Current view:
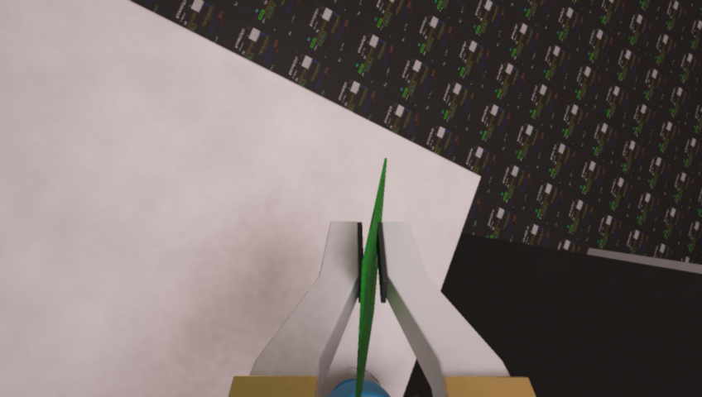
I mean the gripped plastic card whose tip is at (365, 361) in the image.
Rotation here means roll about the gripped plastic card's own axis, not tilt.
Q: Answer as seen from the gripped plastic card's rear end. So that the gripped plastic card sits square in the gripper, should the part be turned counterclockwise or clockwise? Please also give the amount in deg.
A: 10° counterclockwise
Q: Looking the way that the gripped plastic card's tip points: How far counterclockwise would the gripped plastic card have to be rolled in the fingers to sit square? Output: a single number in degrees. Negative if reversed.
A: 10
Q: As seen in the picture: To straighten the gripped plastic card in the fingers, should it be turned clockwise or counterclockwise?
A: counterclockwise
